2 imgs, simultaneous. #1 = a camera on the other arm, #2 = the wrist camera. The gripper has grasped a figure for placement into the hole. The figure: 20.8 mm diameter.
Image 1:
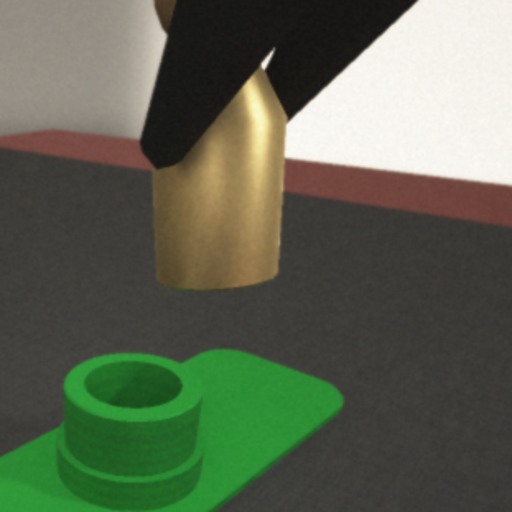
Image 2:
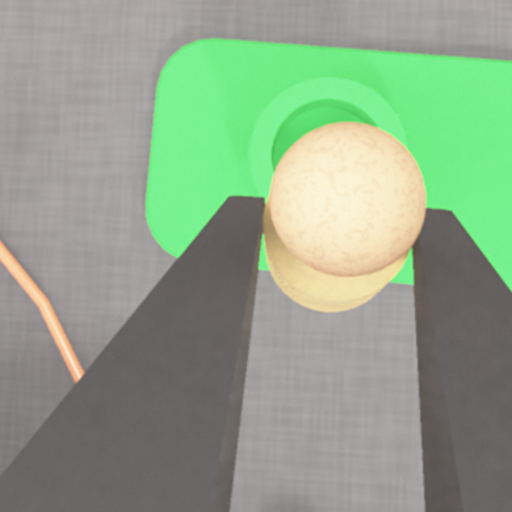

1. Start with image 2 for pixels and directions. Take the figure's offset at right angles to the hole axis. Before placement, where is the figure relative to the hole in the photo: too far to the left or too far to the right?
It's too far to the left.

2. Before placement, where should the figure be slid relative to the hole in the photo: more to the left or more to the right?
It should be slid more to the right.

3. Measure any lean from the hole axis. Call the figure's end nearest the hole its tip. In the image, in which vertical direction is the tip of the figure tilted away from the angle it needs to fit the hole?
Down

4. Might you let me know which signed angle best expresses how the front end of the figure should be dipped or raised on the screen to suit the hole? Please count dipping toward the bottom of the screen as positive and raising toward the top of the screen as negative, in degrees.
-8°

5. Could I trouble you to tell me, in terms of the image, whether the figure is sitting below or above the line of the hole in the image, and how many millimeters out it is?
Below, 17.0 mm
